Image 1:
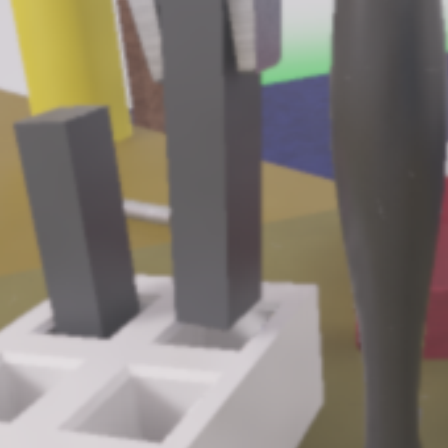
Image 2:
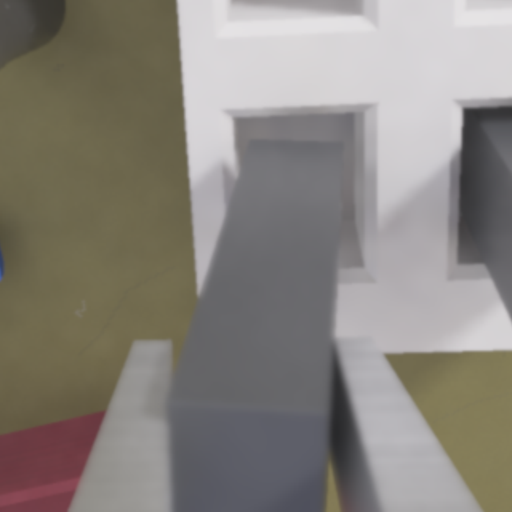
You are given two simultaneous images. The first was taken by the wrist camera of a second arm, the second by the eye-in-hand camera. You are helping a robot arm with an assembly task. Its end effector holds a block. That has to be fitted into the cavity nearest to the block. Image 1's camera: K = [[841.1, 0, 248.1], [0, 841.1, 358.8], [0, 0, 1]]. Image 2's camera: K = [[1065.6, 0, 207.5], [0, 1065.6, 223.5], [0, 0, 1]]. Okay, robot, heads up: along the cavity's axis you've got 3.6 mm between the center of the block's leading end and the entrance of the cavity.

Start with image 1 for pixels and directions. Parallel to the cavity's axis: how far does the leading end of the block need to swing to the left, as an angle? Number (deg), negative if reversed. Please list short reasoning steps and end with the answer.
Leading end at [219, 310]
50 mm back along its center line: [214, 104]
If it were straight, that would be at [196, 103]
The difference has a component of 17.5 px to the right
At about 4.51 px/mm, that's 17.5 / 4.51 = 3.9 mm
Its rear end leans asin(3.9 / 50) = 4° that way, so its leading end points to the left
=> -4
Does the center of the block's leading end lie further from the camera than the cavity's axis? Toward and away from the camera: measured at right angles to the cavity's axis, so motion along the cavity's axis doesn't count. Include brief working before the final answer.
Image 1: leading end at [219, 310], cavity at [218, 322]
Image 2: leading end at [295, 202], cavity at [300, 198]
Let g be the gap along the axis, d the offset away from image 1's camera, and s the offset to the right in image 1
s ≈ 0.5 mm
In image 1 it looks 2.9 mm out along the axis: 0.92 g + 0.39 d = 2.9
In image 2 it looks 0.5 mm out along the axis: 0.36 g + 0.87 d + 0.35 s = 0.5
Solving: g = 3.6 mm, d = -1.1 mm
=> no
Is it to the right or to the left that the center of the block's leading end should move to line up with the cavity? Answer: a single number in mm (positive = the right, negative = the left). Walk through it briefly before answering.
Leading end at [219, 310], cavity at [218, 322]
Gap along the axis ≈ 3.6 mm
Pushed straight in, it lands at [221, 323]
Its miss has a component of 2.1 px to the right
Scale that way ≈ 3.98 px/mm
Offset = 2.1 / 3.98 = 0.5 mm
=> -0.5
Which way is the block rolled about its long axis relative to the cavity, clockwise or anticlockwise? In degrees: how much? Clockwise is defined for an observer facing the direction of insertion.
clockwise, 3 deg
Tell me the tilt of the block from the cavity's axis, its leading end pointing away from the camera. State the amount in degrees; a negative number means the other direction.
+2
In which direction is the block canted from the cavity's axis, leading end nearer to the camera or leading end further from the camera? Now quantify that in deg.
further, 2 deg
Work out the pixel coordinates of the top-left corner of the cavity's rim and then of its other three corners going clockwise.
[159, 341], [203, 299], [274, 304], [236, 347]
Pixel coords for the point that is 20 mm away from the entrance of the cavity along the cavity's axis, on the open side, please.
[210, 246]
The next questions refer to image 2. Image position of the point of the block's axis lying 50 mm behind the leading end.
[268, 365]
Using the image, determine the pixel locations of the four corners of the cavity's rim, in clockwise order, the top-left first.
[231, 120], [365, 115], [365, 272], [239, 276]
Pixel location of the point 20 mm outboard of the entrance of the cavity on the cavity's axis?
[305, 249]
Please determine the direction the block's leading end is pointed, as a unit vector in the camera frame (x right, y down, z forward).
[0.13, -0.38, 0.91]
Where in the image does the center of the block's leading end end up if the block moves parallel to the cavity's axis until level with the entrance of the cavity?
[294, 194]
